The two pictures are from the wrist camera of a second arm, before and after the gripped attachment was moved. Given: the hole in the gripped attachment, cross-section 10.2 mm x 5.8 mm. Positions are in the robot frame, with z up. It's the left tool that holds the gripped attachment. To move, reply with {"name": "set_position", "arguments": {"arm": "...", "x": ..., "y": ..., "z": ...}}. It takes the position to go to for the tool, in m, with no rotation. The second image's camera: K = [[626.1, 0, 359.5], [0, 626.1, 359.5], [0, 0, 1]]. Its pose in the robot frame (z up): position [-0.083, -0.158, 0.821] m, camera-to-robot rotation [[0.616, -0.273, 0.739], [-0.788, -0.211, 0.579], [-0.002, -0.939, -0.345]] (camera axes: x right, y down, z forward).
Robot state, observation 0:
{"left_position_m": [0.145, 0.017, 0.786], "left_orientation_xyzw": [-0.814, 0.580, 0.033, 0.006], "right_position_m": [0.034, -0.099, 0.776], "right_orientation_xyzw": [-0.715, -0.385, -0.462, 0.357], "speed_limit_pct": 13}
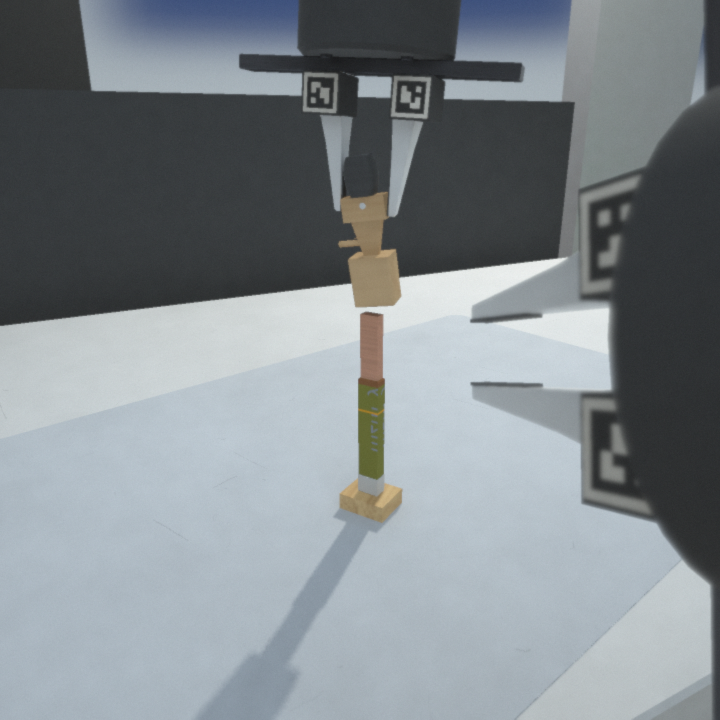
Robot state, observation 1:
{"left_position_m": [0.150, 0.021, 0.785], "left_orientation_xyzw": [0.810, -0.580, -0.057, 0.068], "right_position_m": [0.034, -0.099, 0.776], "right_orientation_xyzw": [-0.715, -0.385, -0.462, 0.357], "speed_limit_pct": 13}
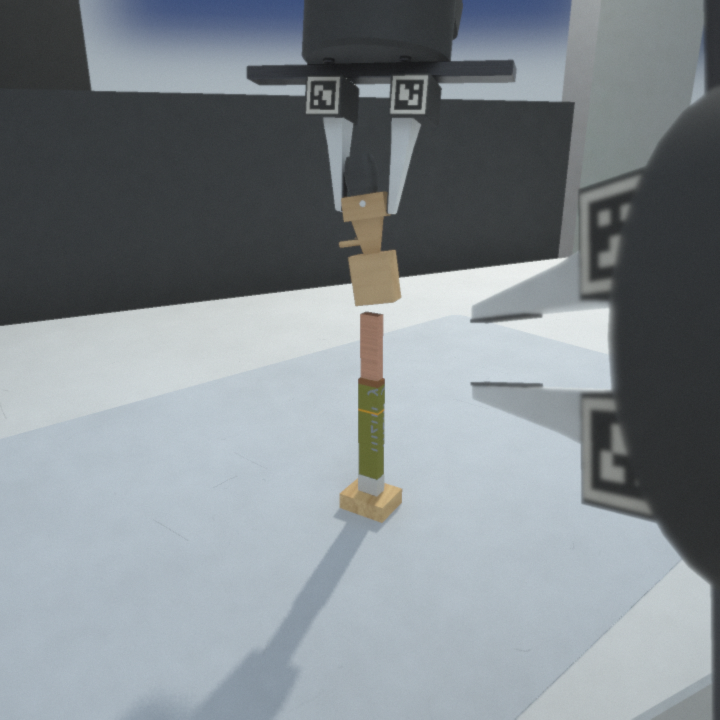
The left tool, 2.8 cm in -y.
{"name": "set_position", "arguments": {"arm": "left", "x": 0.150, "y": -0.007, "z": 0.785}}

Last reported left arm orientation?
[0.810, -0.580, -0.057, 0.068]
